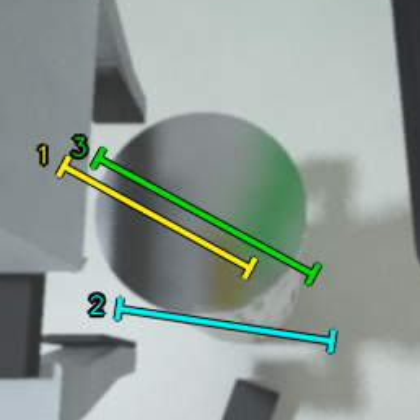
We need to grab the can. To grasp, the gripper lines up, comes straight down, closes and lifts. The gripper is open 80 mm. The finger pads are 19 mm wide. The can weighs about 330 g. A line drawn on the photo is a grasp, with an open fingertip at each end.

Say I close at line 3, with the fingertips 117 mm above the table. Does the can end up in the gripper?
Yes.
